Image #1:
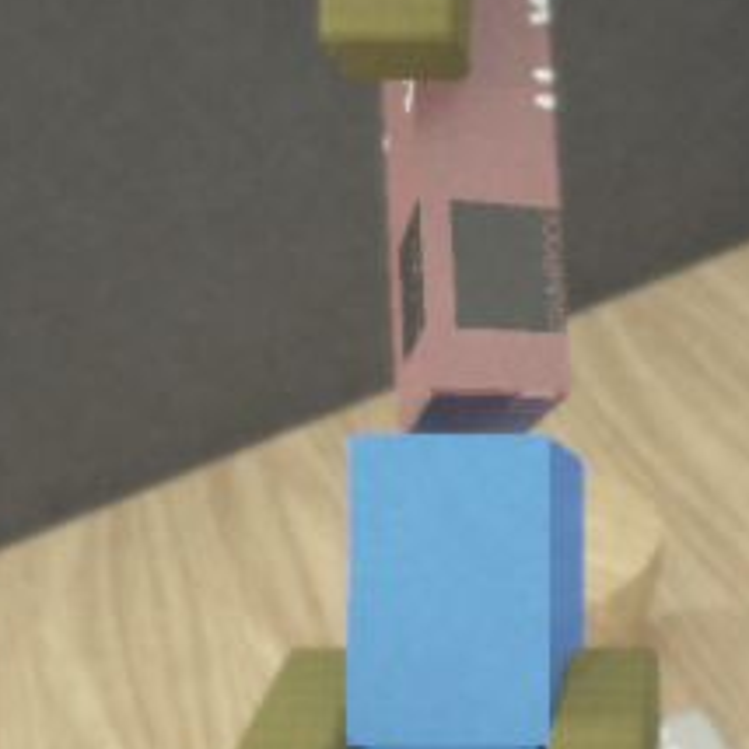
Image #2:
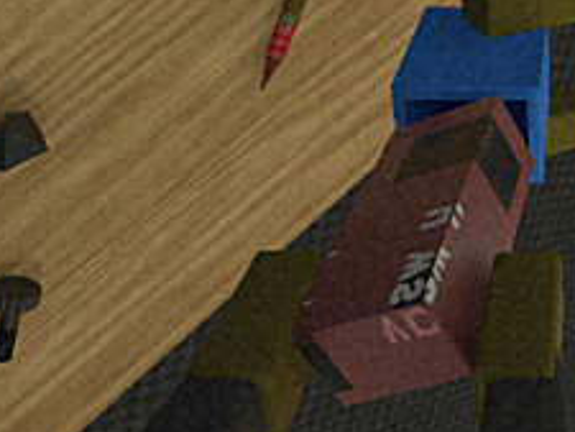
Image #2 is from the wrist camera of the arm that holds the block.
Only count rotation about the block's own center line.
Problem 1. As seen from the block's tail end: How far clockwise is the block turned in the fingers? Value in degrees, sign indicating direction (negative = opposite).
-23
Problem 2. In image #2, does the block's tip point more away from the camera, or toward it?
Away
